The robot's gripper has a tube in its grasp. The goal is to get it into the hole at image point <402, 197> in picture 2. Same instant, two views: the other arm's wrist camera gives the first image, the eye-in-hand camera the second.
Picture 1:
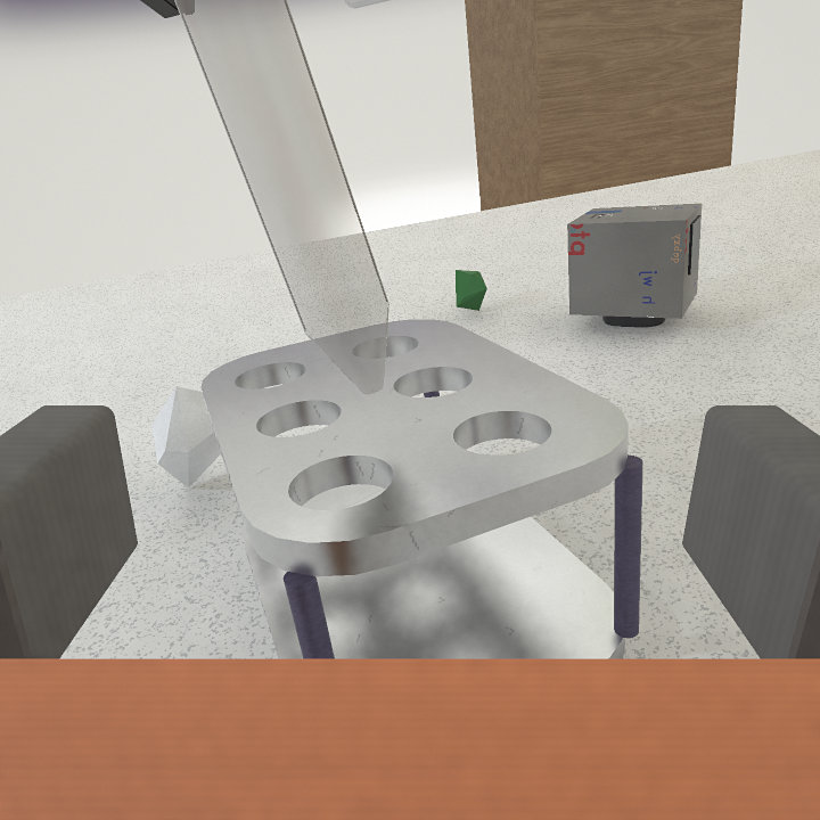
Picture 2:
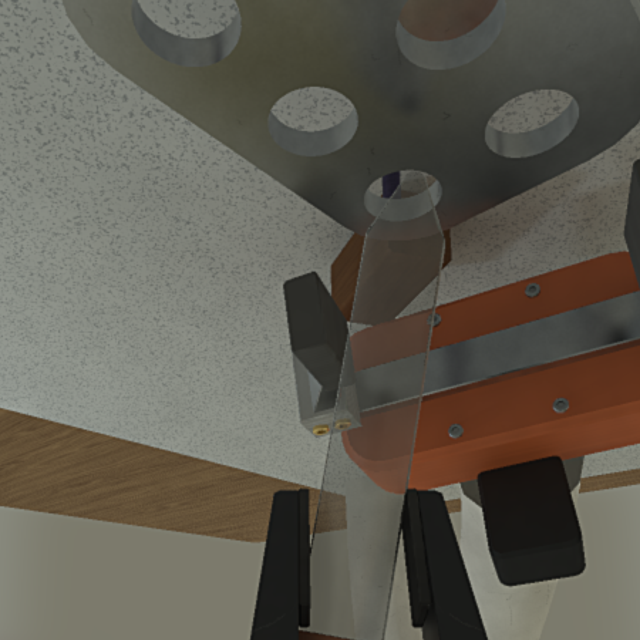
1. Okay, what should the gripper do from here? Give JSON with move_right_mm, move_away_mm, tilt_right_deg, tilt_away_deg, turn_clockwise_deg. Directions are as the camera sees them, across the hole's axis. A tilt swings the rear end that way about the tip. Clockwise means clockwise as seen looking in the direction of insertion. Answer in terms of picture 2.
{"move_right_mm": -3.1, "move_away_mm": 18.3, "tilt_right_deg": 11, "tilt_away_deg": 1, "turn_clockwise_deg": 0}
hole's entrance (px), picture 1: (341, 480)
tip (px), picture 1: (373, 389)
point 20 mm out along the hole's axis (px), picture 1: (320, 374)
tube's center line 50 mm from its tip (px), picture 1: (275, 120)
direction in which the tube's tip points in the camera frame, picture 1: [0.31, 0.89, 0.35]
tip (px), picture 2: (415, 178)
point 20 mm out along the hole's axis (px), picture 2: (406, 273)
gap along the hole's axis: 9.3 mm
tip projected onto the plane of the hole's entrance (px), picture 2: (413, 139)
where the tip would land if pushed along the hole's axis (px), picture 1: (380, 432)

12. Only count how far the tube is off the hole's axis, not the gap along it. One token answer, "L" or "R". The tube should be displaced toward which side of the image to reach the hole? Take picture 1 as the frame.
L

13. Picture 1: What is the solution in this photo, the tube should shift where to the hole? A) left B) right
A
